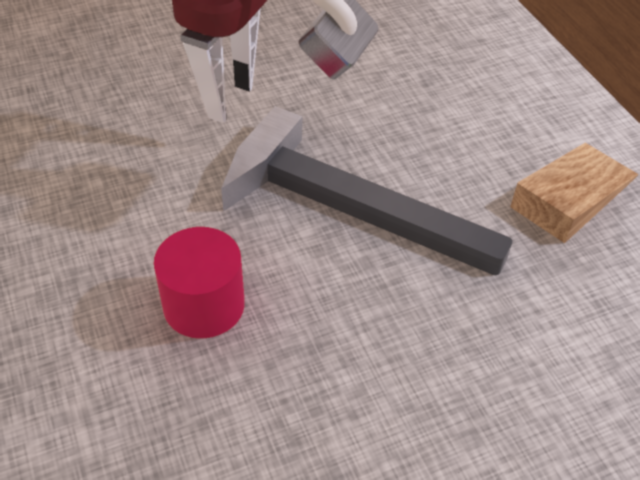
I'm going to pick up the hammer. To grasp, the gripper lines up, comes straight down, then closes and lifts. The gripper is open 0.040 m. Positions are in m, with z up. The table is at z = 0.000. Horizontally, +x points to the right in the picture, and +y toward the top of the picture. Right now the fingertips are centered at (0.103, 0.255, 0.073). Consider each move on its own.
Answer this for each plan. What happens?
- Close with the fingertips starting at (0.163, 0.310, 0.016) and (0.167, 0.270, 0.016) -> It slips out as the fingers close.
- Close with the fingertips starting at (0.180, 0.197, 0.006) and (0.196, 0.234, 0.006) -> It swings in the fingers, since they grip too far from its center of mass.
